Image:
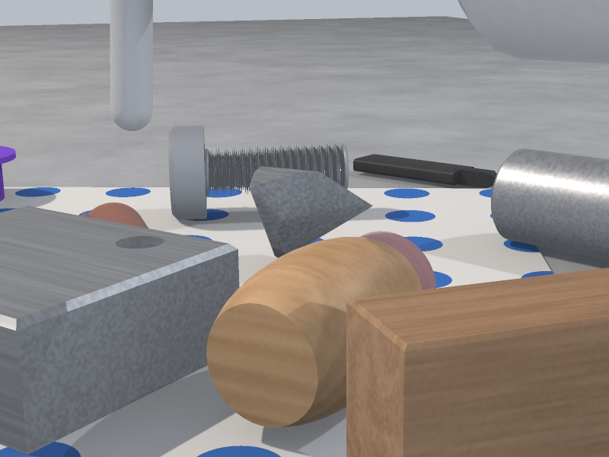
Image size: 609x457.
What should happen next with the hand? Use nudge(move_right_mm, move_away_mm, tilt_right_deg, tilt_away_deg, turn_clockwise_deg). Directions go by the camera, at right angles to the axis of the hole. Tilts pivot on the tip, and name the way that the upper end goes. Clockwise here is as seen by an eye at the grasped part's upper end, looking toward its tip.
nudge(0.4, -0.4, -3, -3, 0)
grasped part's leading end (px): (131, 130)
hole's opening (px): (139, 242)
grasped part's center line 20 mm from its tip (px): (131, 30)
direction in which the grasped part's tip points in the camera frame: [-0.03, 0.98, 0.20]
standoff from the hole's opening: 23.4 mm
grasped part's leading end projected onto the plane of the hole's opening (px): (138, 241)
